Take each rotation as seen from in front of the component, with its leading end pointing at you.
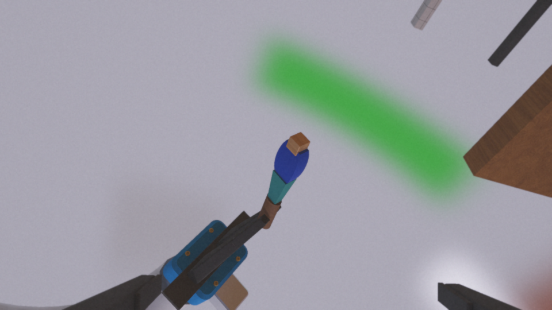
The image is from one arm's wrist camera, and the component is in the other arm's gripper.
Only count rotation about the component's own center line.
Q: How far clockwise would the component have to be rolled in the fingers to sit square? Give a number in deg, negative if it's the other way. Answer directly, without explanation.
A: -16
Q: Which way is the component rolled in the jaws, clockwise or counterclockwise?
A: clockwise
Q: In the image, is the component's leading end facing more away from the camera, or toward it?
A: toward
